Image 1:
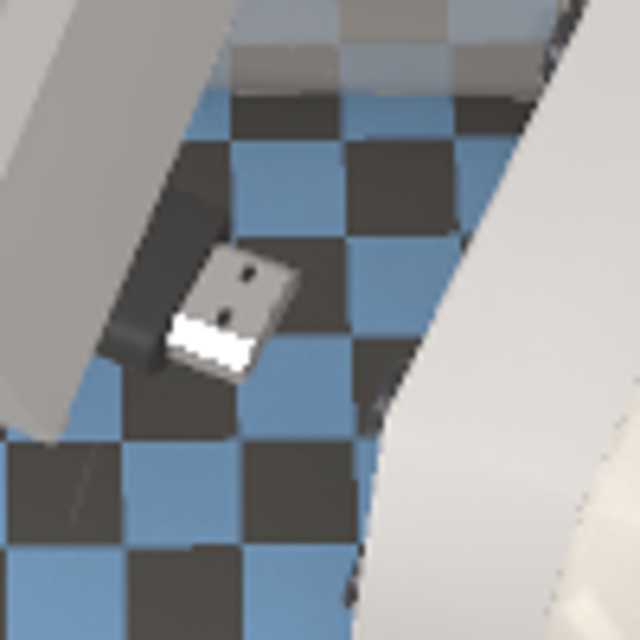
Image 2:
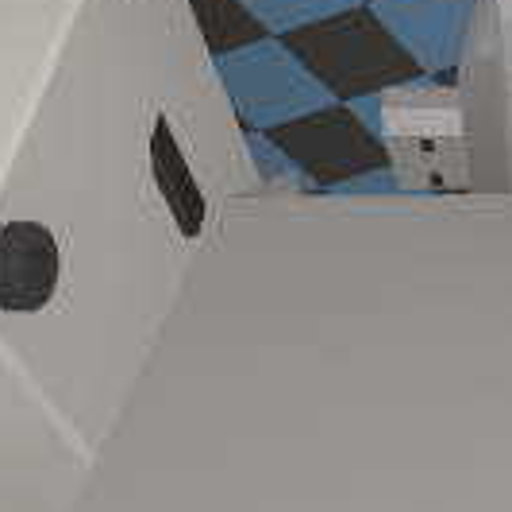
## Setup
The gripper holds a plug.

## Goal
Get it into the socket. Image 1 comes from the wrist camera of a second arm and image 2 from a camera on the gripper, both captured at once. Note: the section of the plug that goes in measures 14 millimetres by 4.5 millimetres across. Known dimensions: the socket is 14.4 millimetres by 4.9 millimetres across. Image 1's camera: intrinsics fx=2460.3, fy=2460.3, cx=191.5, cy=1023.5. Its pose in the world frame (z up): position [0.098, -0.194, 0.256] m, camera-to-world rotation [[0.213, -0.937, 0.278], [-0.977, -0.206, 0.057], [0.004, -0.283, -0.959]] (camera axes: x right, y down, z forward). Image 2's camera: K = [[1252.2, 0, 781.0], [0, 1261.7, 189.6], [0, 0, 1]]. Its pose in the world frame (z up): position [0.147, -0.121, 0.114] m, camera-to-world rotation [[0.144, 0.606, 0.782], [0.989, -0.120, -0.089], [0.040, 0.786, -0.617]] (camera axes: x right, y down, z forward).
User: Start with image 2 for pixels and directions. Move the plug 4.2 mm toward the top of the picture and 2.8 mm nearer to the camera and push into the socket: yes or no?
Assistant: No. That move goes the wrong way. Twist the plug 5° clockwise, as seen from its back end. Shift the plug 4.2 mm toward the bottom of the picture and 2.8 mm nearer to the camera. Then guide it straight in.

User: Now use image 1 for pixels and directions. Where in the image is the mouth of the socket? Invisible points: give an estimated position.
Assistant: [459, 366]

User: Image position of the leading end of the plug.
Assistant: [272, 323]

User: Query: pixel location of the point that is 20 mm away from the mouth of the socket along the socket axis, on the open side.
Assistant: [282, 295]

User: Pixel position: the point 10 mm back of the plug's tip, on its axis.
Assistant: [186, 290]

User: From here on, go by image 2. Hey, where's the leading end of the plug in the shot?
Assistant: [392, 145]

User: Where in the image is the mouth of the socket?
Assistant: [177, 184]

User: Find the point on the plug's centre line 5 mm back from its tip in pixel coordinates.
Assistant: [440, 145]

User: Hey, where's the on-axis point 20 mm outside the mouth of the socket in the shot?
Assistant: [378, 186]

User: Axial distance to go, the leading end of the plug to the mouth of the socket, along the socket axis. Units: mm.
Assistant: 20.7 mm

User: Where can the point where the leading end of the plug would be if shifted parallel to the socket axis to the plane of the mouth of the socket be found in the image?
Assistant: [188, 142]

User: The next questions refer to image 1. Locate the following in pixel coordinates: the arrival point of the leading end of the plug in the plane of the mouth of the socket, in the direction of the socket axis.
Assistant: [453, 395]

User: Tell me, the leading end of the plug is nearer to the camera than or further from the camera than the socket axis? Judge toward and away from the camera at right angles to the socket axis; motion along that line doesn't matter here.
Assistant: further

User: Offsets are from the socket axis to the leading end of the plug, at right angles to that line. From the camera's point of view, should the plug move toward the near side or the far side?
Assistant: Toward the near side.
